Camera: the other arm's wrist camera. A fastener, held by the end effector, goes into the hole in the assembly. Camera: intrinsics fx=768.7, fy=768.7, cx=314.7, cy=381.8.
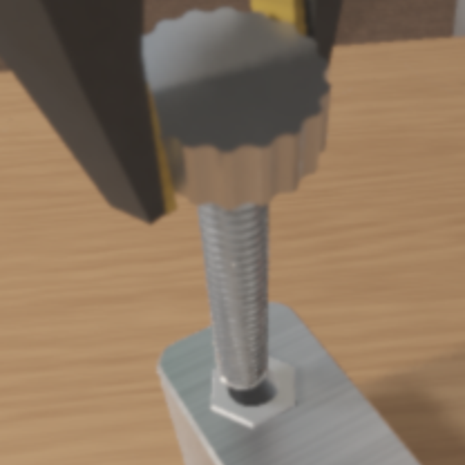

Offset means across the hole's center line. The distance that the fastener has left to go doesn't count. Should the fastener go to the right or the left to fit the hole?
It should go to the right.
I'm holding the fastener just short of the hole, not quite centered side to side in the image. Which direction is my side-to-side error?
Leftward.
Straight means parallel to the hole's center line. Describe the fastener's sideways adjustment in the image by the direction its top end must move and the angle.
Left, 3°
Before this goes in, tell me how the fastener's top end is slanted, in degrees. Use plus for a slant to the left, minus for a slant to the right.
-3°
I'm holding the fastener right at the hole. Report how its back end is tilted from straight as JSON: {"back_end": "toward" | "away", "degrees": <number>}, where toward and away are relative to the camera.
{"back_end": "toward", "degrees": 9}
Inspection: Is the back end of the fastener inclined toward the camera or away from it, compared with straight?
The back end is inclined 9° toward the camera.
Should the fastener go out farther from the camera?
Yes
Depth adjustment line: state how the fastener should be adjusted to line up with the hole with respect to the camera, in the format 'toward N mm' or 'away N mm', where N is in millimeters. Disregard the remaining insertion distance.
away 1.8 mm
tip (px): [242, 367]
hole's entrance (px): [253, 385]
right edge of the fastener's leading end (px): [267, 364]
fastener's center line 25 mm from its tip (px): [239, 304]
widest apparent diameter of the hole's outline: 53 px
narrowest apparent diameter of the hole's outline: 41 px
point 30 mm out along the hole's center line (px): [241, 297]
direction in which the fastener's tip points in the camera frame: [-0.05, 0.48, 0.87]
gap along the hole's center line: 9.5 mm
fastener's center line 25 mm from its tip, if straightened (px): [230, 289]
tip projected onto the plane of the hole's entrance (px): [246, 392]
